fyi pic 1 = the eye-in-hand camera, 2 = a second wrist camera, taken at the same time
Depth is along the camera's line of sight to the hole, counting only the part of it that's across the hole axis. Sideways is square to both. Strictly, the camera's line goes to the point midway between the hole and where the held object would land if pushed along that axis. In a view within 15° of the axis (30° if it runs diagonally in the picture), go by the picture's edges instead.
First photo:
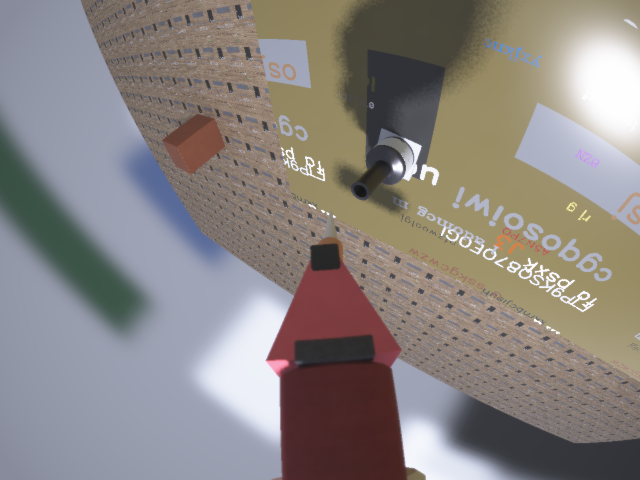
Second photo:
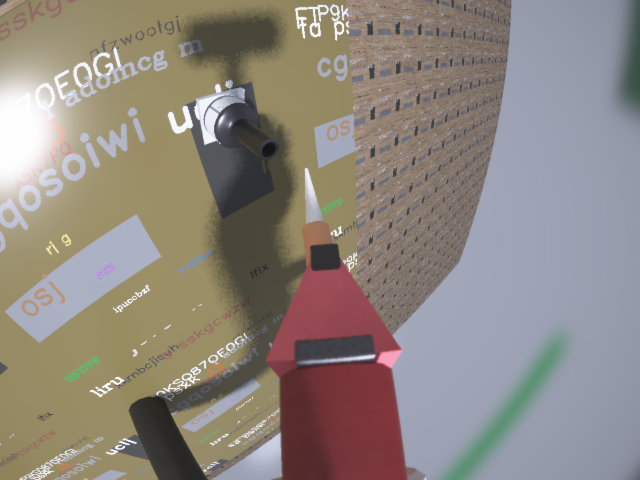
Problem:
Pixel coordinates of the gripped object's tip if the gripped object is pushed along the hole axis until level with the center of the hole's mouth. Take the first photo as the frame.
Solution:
[354, 188]
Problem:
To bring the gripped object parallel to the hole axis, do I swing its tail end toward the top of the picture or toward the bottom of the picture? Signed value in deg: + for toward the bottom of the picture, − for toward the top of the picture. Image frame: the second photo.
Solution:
-32
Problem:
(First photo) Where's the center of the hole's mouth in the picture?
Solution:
[360, 191]
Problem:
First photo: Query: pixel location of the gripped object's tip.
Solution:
[330, 212]
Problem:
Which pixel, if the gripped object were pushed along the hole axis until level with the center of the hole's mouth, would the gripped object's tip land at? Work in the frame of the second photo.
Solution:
[275, 146]
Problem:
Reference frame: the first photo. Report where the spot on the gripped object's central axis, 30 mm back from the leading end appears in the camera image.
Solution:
[330, 236]
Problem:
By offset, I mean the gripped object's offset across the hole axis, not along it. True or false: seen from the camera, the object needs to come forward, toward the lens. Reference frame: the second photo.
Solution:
True
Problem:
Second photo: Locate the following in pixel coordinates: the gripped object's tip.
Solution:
[306, 169]
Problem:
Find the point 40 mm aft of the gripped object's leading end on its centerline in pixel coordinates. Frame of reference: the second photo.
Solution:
[315, 227]
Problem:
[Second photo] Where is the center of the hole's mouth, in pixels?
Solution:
[269, 149]
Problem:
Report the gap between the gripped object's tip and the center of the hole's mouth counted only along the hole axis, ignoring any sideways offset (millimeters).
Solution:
33.1 mm
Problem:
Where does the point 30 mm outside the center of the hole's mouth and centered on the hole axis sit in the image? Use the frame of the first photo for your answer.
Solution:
[339, 212]
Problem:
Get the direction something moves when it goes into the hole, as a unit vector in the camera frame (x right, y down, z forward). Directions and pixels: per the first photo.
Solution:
[0.55, -0.60, 0.58]
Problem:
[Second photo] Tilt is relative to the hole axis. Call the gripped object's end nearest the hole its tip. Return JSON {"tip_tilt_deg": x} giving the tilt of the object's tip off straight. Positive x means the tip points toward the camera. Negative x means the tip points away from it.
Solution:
{"tip_tilt_deg": -10}
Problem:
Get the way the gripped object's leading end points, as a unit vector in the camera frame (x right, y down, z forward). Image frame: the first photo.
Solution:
[0.03, -0.58, 0.82]
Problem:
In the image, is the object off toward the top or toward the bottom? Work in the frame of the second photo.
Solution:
Top
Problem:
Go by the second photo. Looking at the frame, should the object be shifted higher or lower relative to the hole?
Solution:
Lower
